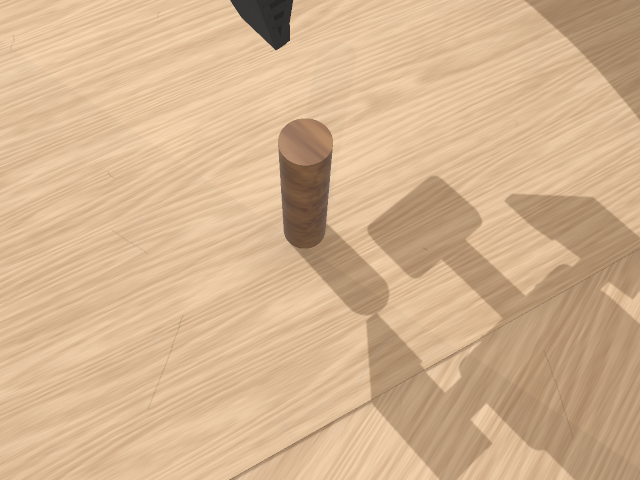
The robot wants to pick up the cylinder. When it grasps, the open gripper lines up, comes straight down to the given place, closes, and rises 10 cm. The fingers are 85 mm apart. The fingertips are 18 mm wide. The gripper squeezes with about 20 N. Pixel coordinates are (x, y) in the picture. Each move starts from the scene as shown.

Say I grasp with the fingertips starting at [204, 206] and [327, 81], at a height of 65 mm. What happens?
A finger catches its edge, and pushes it aside.

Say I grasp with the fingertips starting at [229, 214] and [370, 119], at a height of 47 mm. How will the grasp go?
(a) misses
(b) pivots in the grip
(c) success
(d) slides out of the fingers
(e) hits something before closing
c

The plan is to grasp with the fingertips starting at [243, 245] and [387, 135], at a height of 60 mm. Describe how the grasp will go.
It's held firmly, and lifts cleanly.

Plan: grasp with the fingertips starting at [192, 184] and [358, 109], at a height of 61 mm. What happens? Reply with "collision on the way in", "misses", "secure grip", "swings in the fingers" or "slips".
slips

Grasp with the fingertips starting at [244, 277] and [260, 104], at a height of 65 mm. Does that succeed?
No.

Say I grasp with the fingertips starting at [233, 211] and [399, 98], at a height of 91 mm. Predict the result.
The fingers miss it, and close on air.

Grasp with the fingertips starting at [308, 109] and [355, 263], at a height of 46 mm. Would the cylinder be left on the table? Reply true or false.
false

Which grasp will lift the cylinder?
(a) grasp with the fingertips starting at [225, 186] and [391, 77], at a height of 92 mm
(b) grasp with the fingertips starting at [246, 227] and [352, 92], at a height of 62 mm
(b)

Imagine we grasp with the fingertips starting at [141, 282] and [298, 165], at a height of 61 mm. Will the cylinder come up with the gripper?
No
